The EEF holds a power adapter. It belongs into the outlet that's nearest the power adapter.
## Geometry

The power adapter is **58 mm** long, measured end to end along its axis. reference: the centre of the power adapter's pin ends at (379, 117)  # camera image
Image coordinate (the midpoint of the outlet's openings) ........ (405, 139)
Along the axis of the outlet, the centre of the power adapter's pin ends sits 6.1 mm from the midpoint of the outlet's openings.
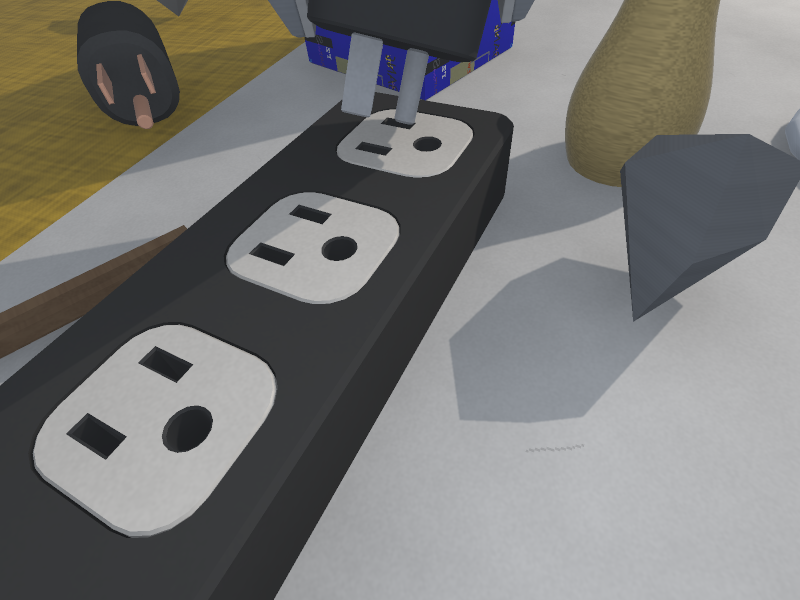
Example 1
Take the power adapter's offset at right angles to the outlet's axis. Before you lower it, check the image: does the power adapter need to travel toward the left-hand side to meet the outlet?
No
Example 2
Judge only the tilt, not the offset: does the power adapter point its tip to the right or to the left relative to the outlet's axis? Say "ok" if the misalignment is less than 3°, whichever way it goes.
left
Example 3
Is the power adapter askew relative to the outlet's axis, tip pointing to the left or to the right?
left
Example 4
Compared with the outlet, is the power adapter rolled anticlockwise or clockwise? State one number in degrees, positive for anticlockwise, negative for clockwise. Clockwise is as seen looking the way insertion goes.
27
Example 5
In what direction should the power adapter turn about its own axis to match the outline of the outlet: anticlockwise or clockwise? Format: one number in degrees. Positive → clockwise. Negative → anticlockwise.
27
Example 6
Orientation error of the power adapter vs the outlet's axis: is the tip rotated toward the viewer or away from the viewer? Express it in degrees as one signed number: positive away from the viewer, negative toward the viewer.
-22
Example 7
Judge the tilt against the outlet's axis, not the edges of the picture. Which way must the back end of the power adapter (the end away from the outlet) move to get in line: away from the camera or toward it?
Toward it
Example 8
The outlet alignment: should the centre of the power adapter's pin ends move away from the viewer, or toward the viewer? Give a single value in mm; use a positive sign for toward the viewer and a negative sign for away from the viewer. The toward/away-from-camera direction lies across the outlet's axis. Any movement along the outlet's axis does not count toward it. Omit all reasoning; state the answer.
0
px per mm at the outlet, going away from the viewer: 2.2
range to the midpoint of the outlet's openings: 11.3 cm
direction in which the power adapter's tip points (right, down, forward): [-0.21, 0.87, 0.45]
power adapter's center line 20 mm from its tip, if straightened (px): (368, 18)
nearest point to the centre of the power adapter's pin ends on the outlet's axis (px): (403, 114)
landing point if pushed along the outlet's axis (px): (381, 141)
